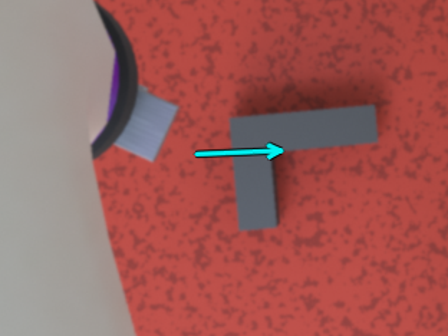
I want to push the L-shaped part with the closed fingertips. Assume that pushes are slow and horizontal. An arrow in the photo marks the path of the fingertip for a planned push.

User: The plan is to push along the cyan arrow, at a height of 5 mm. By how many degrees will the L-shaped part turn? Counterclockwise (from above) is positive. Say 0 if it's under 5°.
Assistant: 0
